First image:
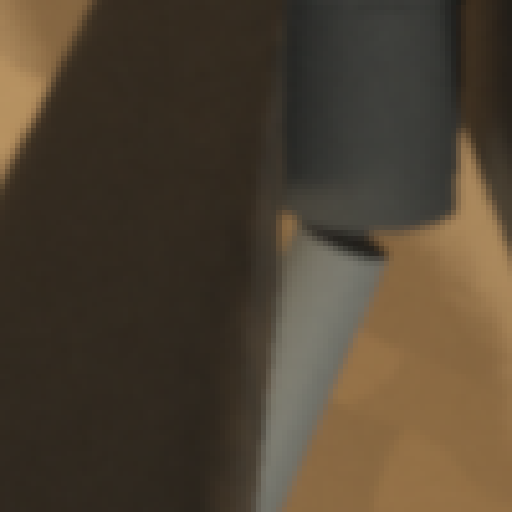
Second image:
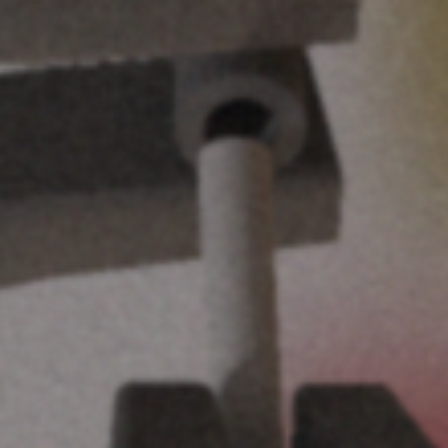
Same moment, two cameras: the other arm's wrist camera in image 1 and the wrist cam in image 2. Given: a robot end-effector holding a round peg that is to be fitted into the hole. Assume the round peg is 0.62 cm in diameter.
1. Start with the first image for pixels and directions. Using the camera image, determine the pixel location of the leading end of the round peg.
(343, 237)
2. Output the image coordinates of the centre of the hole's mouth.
(366, 203)
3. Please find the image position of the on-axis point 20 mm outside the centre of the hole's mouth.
(359, 497)
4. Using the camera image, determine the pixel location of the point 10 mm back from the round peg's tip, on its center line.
(285, 375)
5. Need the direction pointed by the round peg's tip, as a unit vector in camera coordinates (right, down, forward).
[0.35, -0.91, -0.21]
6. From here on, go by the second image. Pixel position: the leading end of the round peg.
(233, 157)
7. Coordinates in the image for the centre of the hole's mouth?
(240, 129)
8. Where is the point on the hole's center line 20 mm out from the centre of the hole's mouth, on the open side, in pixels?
(247, 276)
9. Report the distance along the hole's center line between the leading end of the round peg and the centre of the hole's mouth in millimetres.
2.0 mm
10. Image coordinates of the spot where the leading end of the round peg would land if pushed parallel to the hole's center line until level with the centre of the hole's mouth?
(233, 143)
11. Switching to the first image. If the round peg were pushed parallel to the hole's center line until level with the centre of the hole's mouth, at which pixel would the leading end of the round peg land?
(344, 206)
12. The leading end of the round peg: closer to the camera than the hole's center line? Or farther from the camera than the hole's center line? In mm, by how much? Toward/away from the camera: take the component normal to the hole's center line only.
Closer, 0.8 mm
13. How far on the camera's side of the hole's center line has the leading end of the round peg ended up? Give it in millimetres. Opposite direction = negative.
0.8
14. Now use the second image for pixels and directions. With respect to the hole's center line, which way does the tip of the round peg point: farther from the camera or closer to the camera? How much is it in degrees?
Closer, 20.6 deg
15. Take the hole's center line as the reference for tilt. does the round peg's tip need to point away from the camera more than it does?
yes
